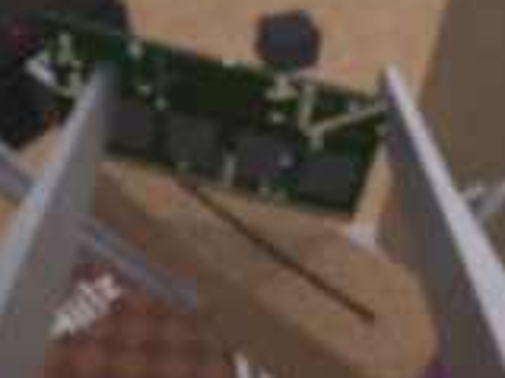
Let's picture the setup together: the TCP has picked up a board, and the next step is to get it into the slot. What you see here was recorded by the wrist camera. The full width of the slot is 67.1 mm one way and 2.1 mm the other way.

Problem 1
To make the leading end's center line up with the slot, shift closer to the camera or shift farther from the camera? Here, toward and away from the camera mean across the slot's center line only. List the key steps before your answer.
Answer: Leading end at x=204, y=185, slot at x=248, y=232
Gap along the axis ≈ 4.1 mm
Pushed straight in, it lands at x=205, y=196
Its miss has a component of 36.7 px farther from the camera
Scale that way ≈ 3.68 px/mm
Offset = 36.7 / 3.68 = 10.0 mm
So: Closer
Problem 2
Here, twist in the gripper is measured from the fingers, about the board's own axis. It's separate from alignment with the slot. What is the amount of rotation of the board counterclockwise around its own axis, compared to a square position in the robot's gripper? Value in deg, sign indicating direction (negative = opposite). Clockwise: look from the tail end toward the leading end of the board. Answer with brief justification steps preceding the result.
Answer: Across its leading end, its midline runs from x=71, y=145 to x=346, y=220
Square in the fingers, that would run from x=61, y=173 to x=348, y=191
So it's rolled about 14° clockwise
So: -14
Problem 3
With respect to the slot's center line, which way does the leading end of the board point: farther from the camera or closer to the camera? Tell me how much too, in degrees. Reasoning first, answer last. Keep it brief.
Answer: If it were straight, the board would be seen about 36° from end-on
It's seen about 33° from end-on
Its tail end leans 36 - 33 = 3° closer to the camera, so its leading end points farther from the camera
So: Farther, 3°
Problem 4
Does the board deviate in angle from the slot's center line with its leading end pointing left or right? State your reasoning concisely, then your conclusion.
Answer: Leading end at x=204, y=185
30 mm back along its center line: x=209, y=100
If it were straight, that would be at x=199, y=94
The difference has a component of 9.6 px right
At about 5.24 px/mm, that's 9.6 / 5.24 = 1.8 mm
Its tail end leans asin(1.8 / 30) = 3° that way, so its leading end points left
So: Left
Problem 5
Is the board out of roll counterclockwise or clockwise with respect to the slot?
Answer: Counterclockwise
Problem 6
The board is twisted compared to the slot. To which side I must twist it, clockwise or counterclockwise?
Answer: Clockwise
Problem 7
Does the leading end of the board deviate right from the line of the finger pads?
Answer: No
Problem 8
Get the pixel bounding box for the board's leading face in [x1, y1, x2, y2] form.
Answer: [69, 143, 347, 223]
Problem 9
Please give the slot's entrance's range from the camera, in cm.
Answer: 16.3 cm
